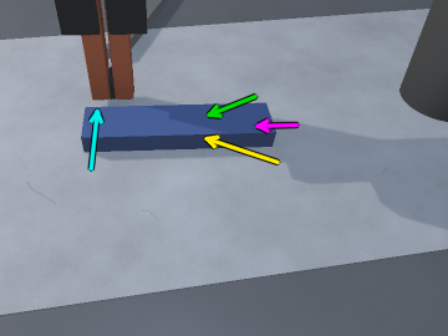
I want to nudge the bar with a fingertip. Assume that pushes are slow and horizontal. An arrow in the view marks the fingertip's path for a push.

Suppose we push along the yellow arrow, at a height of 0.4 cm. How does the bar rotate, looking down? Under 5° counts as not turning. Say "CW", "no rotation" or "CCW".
CCW
